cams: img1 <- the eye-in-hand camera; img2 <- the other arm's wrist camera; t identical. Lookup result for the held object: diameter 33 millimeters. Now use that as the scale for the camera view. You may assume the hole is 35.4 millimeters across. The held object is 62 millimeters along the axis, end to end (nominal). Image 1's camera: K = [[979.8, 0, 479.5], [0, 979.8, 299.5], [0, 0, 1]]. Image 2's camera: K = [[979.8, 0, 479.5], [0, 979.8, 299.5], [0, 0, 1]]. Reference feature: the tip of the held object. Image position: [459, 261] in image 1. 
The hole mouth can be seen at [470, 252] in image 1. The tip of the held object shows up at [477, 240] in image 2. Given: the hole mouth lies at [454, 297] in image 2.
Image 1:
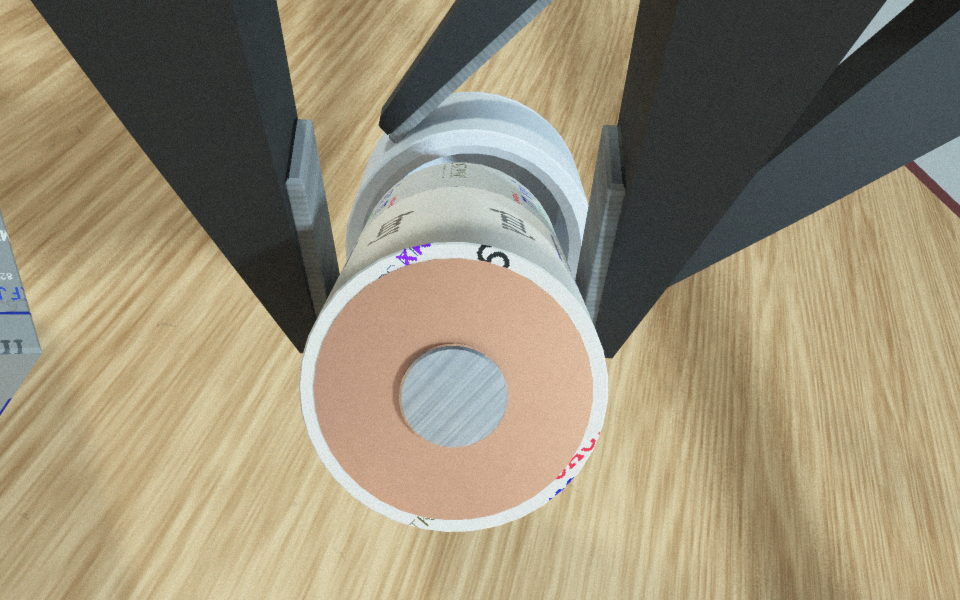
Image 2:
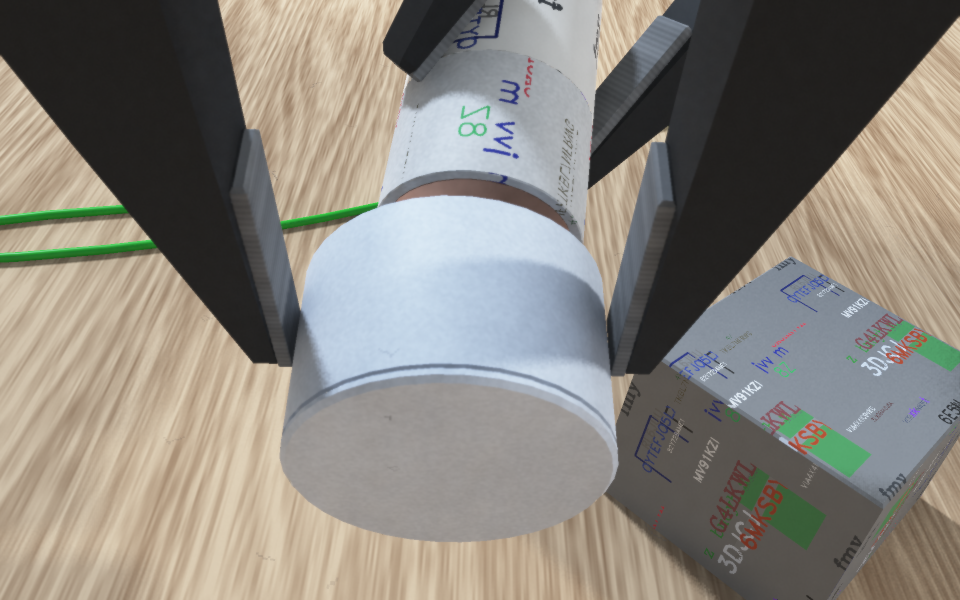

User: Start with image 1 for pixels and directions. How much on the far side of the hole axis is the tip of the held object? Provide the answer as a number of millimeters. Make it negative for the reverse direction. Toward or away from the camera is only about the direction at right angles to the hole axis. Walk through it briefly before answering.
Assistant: Image 1: tip at [459, 261], hole at [470, 252]
Image 2: tip at [477, 240], hole at [454, 297]
Let g be the gap along the axis, d the offset away from image 1's camera, and s the offset to the right in image 1
s ≈ -1.9 mm
In image 1 it looks 1.4 mm out along the axis: 0.37 g + 0.93 d + 0.01 s = 1.4
In image 2 it looks 9.2 mm out along the axis: 0.78 g - 0.43 d + 0.45 s = 9.2
Solving: g = 11.3 mm, d = -3.0 mm
=> -3.0

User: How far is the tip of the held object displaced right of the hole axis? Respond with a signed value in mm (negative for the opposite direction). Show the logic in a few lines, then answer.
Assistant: Tip at [459, 261], hole at [470, 252]
Gap along the axis ≈ 11.2 mm
Pushed straight in, it lands at [460, 237]
Its miss has a component of 10.9 px left
Scale that way ≈ 5.64 px/mm
Offset = 10.9 / 5.64 = 1.9 mm
=> -1.9

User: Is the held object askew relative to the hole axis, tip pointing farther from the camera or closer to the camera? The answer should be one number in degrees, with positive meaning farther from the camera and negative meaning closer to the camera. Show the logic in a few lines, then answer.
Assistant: Tip at [459, 261]
50 mm back along its center line: [455, 360]
If it were straight, that would be at [452, 419]
The difference has a component of 56.9 px closer to the camera
At about 7.36 px/mm, that's 56.9 / 7.36 = 7.7 mm
Its back end leans asin(7.7 / 50) = 9° that way, so its tip points farther from the camera
=> 9
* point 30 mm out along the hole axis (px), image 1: [469, 327]
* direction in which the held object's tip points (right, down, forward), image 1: [-0.01, -0.27, 0.96]
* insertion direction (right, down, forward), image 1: [0.00, -0.42, 0.91]
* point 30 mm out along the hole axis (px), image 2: [458, 159]
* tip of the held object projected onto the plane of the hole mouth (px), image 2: [477, 295]

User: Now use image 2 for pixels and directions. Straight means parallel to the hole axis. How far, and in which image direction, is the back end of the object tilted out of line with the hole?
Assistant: 6° to the right

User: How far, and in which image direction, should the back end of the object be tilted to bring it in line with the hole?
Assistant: 6° to the left
